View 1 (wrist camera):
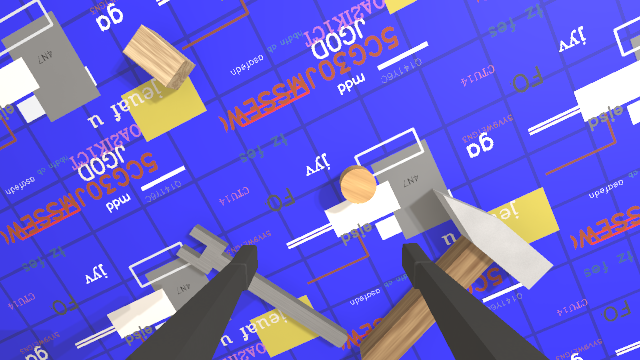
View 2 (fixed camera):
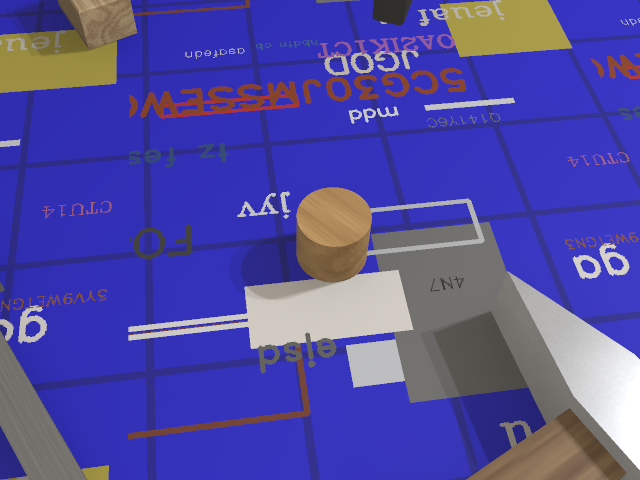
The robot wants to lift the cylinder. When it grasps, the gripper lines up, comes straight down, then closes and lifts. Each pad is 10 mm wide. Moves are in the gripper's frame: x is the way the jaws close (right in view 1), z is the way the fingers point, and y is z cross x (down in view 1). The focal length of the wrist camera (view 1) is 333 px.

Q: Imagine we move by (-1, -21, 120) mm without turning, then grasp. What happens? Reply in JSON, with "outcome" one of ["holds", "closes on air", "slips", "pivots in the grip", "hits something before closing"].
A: {"outcome": "hits something before closing"}

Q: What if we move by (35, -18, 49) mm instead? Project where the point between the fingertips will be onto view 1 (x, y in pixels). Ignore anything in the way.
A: (383, 198)

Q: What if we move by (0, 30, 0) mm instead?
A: (330, 310)

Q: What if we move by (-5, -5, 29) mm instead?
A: (320, 228)

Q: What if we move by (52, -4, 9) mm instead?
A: (428, 241)

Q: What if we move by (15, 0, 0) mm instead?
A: (359, 255)

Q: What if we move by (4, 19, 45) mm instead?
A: (335, 256)

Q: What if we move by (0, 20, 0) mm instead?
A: (330, 293)
